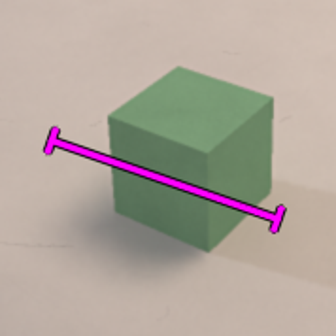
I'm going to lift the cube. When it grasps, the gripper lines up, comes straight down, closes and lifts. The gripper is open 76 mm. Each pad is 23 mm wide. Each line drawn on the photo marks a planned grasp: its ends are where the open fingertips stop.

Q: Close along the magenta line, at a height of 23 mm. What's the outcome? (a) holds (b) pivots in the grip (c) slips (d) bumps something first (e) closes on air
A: a
